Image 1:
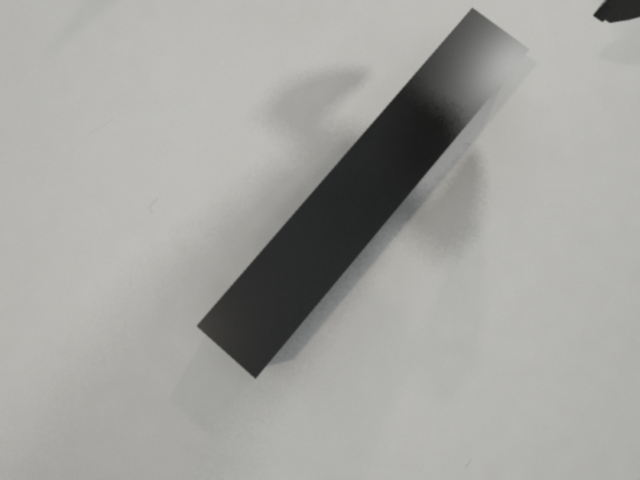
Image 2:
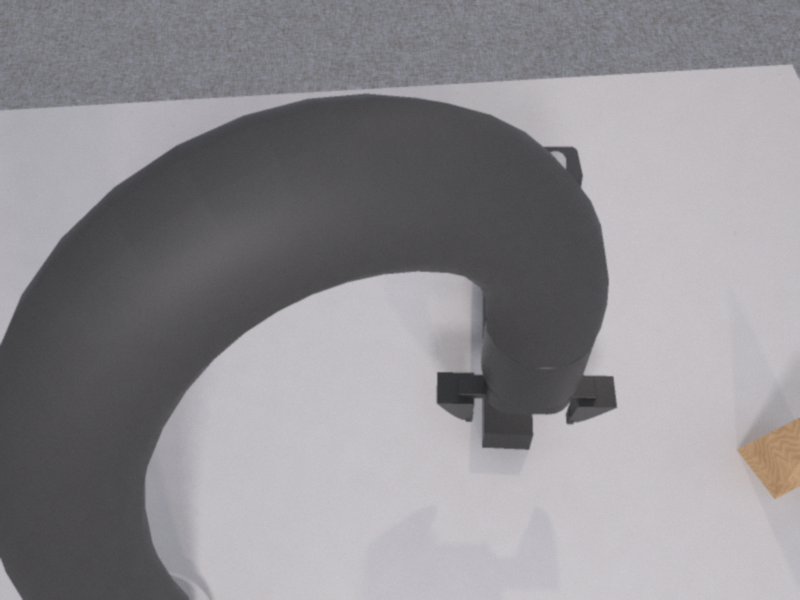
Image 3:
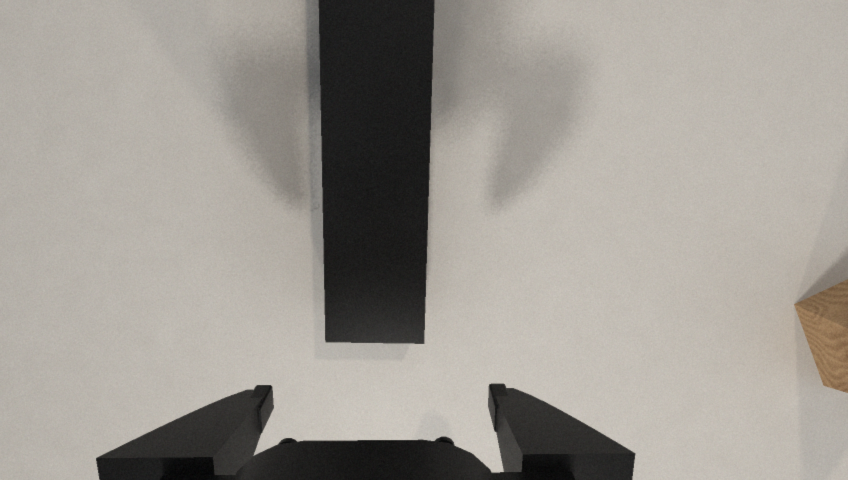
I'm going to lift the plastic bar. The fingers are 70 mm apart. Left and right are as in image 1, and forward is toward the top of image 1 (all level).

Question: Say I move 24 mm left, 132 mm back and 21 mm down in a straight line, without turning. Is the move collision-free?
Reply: Yes
